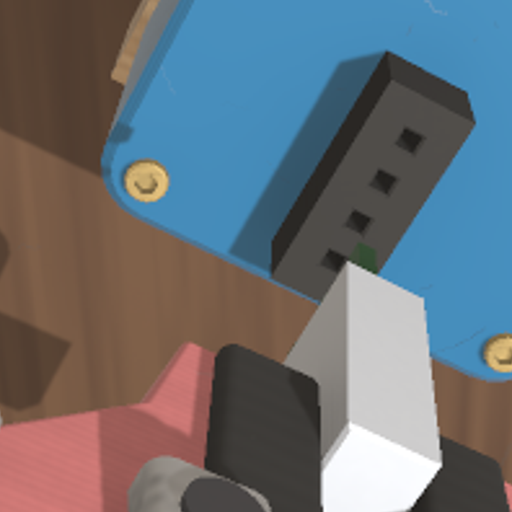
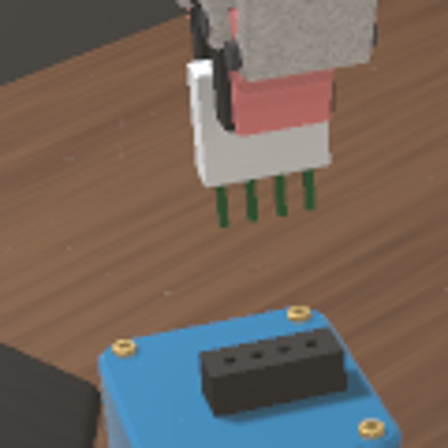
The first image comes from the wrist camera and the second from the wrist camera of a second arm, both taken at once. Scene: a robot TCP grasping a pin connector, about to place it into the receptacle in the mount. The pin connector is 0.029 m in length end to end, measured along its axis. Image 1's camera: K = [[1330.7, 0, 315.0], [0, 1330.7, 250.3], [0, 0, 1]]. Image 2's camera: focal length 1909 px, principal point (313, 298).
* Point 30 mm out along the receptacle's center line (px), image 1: (385, 367)

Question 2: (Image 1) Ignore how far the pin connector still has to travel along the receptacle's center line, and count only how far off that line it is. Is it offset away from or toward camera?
Toward
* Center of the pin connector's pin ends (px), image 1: (314, 328)
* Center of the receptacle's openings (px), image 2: (271, 351)
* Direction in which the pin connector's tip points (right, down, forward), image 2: [0.05, 0.86, 0.50]
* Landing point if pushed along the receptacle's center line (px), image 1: (313, 170)
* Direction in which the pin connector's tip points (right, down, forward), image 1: [0.02, -0.45, 0.89]
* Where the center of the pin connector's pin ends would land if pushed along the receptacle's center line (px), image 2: (279, 369)
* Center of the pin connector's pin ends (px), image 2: (267, 217)
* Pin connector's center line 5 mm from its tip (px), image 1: (313, 362)

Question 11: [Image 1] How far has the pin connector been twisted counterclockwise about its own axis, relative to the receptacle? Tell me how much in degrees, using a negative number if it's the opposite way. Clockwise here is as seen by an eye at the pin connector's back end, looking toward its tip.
0
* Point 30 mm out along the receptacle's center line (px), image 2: (259, 201)
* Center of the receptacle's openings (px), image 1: (370, 203)
